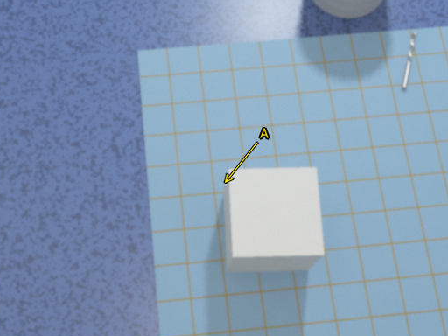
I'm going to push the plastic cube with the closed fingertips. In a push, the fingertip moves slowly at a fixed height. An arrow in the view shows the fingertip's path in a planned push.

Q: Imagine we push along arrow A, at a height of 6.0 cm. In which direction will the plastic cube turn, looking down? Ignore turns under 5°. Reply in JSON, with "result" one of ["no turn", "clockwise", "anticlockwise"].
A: {"result": "anticlockwise"}
